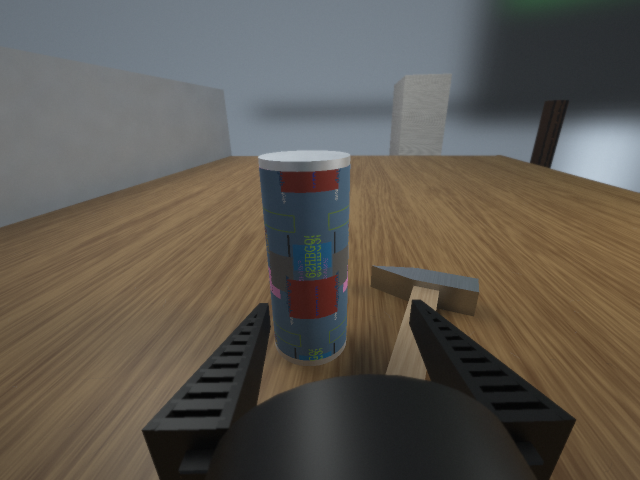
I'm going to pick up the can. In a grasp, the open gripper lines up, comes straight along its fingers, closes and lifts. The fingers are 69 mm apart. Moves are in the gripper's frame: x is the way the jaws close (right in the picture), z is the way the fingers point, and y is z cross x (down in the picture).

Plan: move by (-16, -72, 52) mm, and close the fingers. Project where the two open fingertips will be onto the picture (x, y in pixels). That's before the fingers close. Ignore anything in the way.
(244, 150) and (367, 148)

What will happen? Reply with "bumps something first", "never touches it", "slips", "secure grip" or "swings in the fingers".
secure grip
